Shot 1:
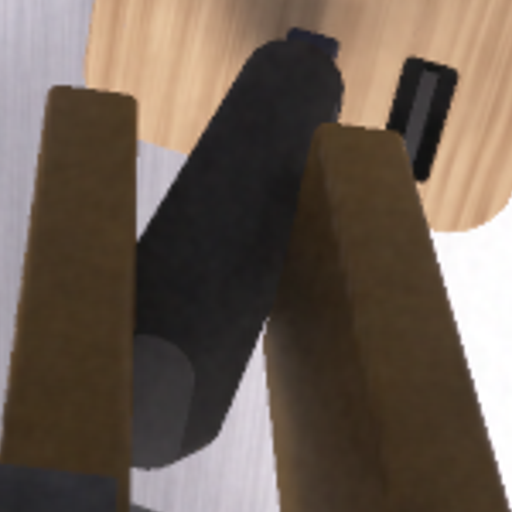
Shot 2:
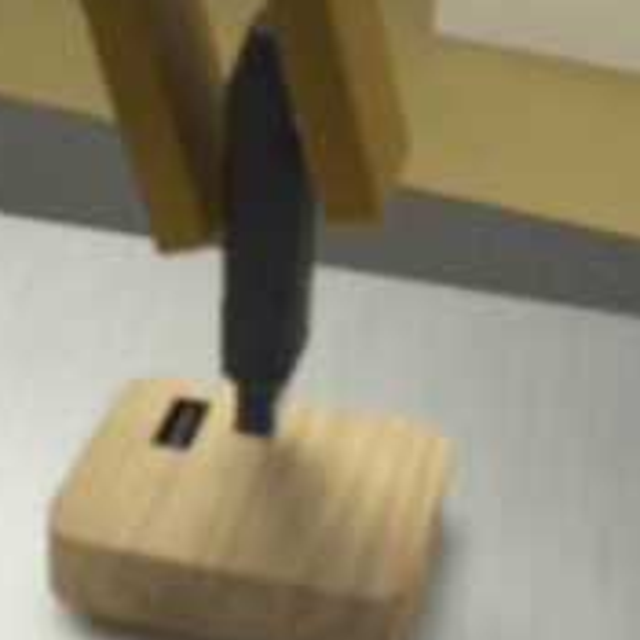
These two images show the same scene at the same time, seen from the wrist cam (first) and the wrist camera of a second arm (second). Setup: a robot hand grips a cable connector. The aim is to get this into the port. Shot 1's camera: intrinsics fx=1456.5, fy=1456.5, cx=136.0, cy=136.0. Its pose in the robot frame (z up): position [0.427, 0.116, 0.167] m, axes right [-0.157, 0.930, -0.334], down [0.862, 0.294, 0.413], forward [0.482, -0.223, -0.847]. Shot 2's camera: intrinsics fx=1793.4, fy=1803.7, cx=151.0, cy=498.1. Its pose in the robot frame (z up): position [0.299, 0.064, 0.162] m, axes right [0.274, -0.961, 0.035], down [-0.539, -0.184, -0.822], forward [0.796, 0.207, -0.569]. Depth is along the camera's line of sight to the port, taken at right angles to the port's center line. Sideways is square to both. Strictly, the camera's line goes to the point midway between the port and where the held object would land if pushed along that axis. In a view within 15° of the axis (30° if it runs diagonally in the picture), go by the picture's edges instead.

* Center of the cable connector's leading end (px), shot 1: (301, 90)
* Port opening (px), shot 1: (416, 121)
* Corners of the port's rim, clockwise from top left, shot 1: (405, 53), (461, 70), (426, 185), (373, 169)
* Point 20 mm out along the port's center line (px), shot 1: (376, 216)
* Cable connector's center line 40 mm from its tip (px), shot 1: (186, 321)
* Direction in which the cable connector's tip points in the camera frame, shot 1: [0.30, -0.44, 0.85]
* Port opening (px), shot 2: (181, 422)
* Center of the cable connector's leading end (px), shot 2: (262, 413)
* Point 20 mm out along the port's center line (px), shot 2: (189, 283)
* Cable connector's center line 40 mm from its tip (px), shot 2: (275, 105)
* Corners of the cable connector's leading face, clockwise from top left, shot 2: (254, 386), (292, 391), (271, 441), (231, 435)
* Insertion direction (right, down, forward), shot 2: [-0.03, 0.82, 0.57]
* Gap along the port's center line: 0.005 m
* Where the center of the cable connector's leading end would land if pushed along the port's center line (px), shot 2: (260, 445)
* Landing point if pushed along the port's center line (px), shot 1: (313, 71)
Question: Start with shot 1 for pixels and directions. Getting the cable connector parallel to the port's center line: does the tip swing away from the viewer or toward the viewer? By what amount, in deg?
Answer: 0°
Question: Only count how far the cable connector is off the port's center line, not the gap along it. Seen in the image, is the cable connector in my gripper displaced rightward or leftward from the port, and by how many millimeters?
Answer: Leftward, 11 mm
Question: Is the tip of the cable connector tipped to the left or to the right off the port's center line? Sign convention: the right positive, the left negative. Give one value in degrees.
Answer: -2
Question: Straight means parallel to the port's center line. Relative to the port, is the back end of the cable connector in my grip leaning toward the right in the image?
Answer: Yes
